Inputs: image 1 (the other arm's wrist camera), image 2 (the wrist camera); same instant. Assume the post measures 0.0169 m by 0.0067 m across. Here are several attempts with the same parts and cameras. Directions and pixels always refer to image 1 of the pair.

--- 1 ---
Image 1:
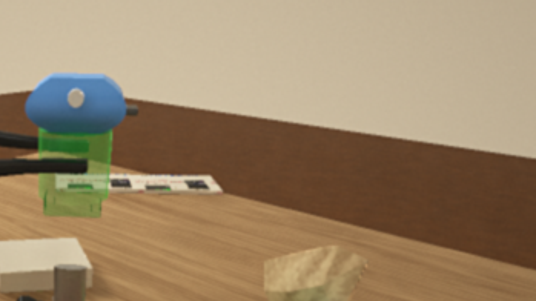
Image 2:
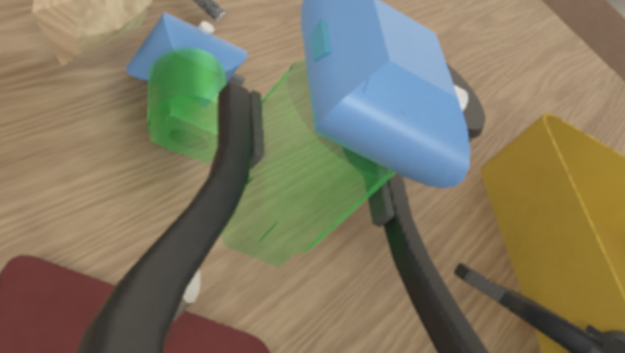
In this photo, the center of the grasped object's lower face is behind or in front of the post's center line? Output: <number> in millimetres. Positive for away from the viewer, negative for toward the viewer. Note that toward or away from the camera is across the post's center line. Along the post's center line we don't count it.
0.0

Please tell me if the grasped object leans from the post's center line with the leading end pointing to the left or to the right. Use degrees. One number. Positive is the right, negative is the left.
0

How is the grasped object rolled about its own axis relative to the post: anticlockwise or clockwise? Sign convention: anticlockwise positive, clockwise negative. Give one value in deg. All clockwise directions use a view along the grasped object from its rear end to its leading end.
0

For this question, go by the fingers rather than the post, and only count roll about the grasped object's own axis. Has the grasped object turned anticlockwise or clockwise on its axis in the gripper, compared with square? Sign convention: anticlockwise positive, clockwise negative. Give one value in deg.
0

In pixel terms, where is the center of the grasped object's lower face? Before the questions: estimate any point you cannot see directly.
(72, 211)

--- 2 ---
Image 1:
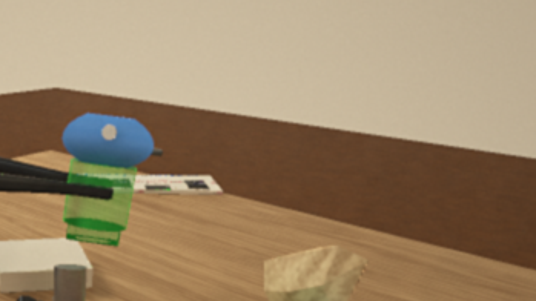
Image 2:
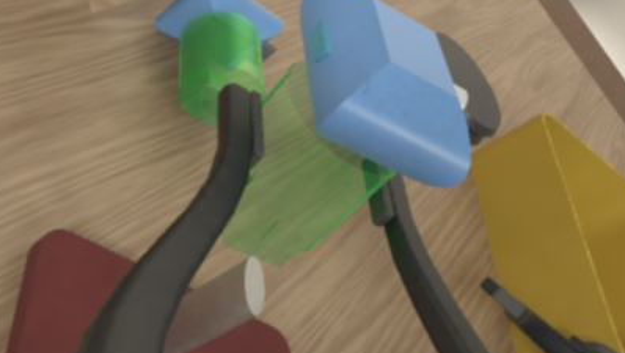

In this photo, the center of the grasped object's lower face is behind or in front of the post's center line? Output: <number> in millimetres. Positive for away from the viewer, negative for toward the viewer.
11.3

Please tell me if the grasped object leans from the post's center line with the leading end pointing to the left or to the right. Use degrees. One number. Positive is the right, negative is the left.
-6

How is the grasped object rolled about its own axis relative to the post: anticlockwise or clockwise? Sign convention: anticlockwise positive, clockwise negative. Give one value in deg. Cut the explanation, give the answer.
-1

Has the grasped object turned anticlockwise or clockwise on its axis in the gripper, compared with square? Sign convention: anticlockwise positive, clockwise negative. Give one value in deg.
1

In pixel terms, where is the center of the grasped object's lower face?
(92, 239)

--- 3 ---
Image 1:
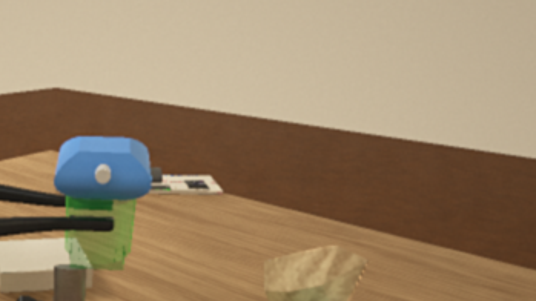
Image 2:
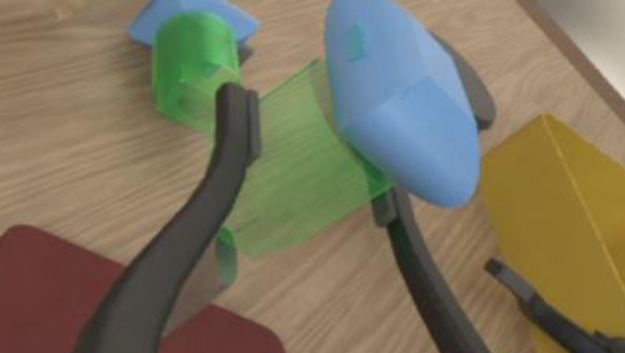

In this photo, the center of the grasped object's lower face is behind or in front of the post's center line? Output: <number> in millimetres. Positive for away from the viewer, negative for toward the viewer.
1.4

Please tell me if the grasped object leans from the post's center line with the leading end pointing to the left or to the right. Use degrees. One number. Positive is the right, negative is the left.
0

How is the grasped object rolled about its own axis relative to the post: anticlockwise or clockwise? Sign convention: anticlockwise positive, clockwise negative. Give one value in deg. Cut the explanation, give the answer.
-1

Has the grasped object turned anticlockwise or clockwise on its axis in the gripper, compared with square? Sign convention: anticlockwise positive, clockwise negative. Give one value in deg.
0

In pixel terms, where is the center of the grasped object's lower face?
(96, 260)

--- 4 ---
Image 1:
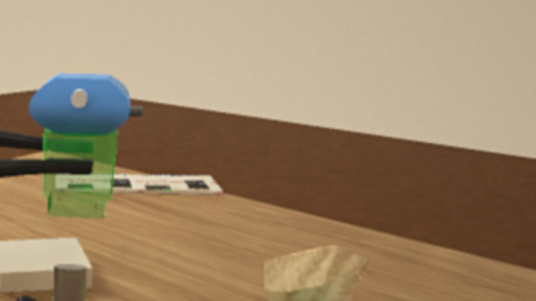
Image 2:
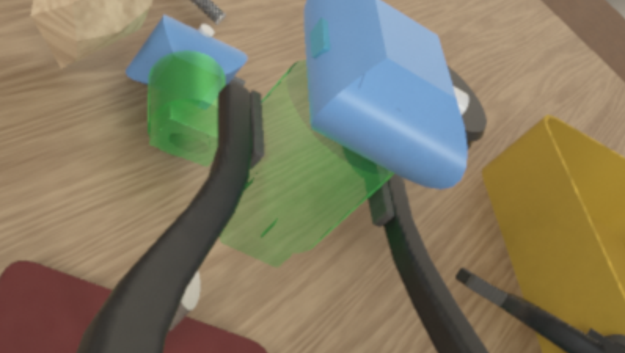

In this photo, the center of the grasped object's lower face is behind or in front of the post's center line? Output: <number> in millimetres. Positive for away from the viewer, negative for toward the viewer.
-0.1

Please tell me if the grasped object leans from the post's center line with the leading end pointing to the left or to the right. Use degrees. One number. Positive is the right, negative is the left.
0

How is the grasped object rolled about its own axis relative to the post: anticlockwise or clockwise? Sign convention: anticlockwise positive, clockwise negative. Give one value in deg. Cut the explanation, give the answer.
-3

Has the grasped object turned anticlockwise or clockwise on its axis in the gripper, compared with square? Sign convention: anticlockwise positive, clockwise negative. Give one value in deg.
-3

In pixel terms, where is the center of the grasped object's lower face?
(77, 212)

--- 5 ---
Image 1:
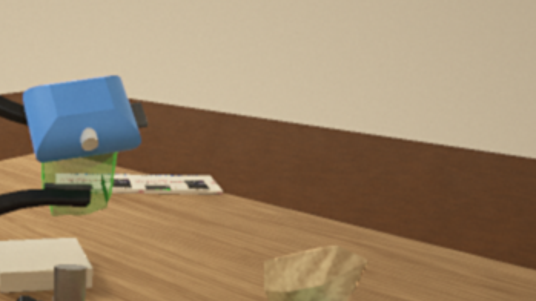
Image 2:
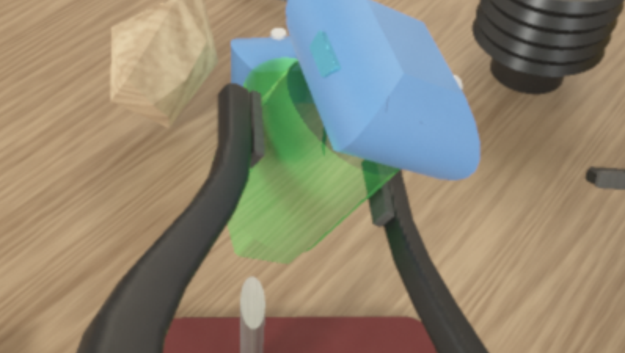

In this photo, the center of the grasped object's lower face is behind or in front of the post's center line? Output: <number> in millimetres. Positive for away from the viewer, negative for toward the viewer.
1.1

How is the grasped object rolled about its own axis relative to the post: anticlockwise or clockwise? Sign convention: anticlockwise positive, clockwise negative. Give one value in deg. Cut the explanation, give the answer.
14

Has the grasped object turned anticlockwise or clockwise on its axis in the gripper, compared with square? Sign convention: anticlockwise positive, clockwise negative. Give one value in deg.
14

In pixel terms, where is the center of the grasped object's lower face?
(76, 199)

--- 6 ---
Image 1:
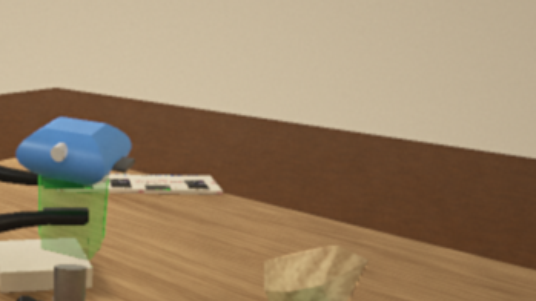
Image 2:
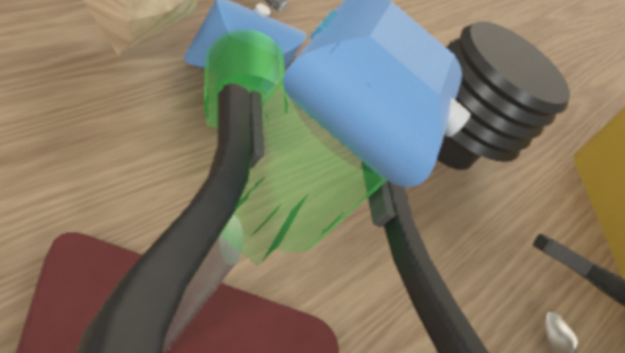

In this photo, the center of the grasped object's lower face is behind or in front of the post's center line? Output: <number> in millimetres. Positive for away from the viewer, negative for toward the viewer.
0.0

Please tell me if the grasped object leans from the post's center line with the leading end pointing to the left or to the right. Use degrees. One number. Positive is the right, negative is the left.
0

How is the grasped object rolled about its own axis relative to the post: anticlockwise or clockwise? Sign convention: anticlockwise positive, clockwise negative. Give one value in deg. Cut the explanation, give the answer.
-22

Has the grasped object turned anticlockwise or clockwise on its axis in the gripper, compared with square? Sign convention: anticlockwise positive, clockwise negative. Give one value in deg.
-26

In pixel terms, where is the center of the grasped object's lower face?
(71, 247)
